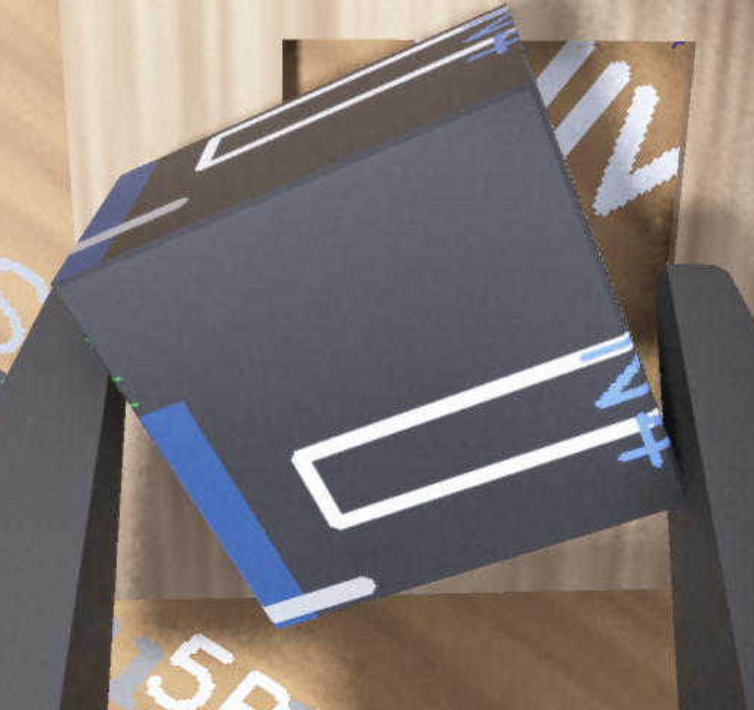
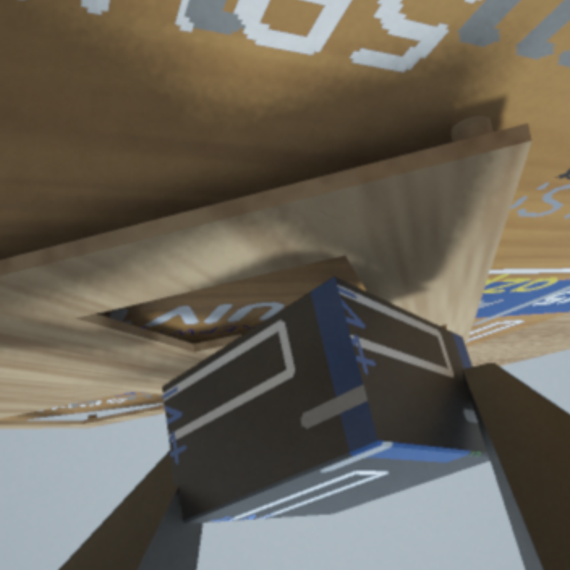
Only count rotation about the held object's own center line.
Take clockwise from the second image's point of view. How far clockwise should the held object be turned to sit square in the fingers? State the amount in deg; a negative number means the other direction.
25
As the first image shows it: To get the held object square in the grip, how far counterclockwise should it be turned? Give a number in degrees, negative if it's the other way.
-25
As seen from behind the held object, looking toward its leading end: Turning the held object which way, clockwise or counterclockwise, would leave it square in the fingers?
Clockwise
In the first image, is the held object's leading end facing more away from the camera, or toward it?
Away
